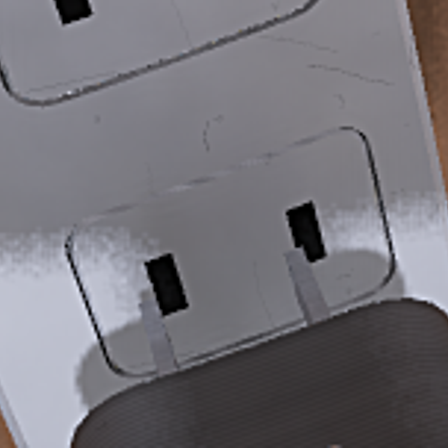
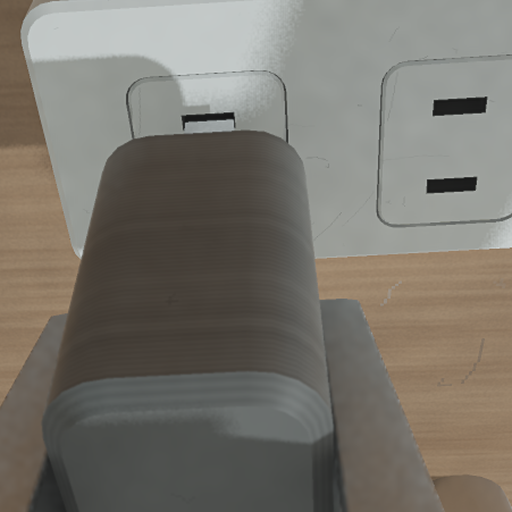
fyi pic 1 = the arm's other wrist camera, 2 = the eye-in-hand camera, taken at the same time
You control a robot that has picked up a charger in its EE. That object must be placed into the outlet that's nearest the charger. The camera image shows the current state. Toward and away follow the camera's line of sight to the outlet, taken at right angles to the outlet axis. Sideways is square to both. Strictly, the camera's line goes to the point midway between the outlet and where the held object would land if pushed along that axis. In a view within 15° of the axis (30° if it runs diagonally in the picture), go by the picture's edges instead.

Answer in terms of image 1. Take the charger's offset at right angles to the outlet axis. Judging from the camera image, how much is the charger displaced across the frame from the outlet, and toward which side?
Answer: 1.9 mm toward the left
